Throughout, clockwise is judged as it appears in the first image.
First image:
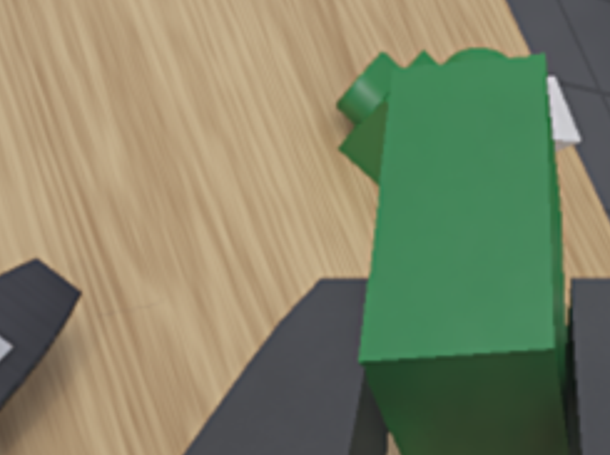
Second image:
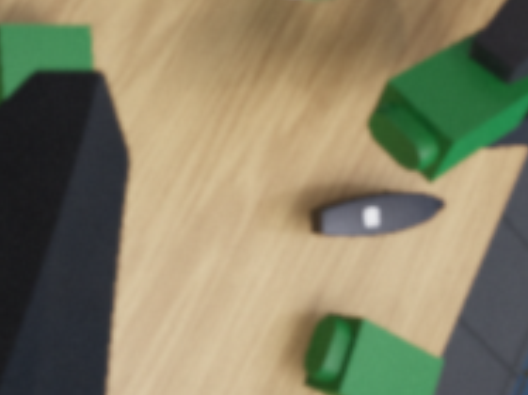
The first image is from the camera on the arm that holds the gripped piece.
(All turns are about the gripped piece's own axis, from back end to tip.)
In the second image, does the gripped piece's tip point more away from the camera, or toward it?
toward
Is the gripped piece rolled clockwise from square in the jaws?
no
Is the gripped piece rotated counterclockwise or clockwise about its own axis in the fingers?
counterclockwise
